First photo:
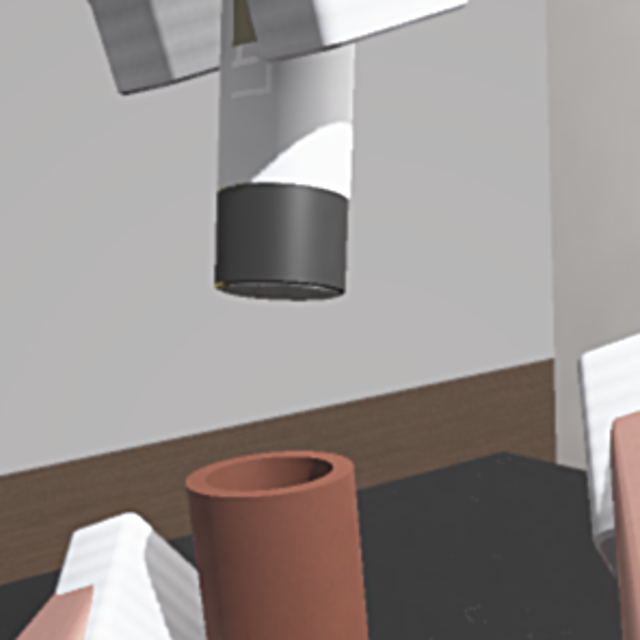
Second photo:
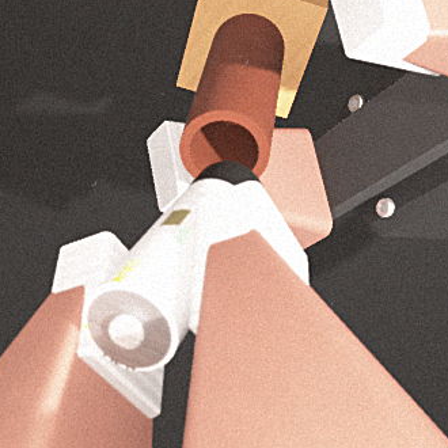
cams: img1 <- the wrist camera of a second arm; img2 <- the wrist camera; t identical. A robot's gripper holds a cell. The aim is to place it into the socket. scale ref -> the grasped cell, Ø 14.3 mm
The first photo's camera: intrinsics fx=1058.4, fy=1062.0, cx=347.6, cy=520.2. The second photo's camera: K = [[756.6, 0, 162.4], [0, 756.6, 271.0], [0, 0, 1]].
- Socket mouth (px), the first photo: (269, 472)
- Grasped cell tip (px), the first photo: (279, 293)
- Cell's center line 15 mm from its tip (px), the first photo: (284, 151)
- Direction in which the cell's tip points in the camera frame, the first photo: [-0.04, 1.00, 0.08]
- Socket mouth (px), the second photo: (224, 151)
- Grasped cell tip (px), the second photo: (229, 195)
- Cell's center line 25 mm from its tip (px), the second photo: (187, 251)
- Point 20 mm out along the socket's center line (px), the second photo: (212, 203)
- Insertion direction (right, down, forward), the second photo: [0.18, -0.63, 0.76]
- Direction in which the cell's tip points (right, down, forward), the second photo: [0.35, -0.45, 0.82]
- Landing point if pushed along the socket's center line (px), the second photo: (240, 142)
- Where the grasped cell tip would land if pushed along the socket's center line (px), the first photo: (298, 476)
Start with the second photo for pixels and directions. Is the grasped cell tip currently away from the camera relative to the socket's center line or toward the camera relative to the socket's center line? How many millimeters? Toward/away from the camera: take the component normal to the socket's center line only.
3 mm toward
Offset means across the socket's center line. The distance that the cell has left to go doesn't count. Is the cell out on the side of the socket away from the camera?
No
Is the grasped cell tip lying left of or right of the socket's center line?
Right
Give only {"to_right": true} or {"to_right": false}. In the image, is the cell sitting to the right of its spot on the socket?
{"to_right": true}
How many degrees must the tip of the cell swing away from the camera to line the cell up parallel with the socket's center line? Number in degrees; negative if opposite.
-9
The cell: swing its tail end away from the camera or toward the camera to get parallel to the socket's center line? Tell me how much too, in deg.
9 degrees away
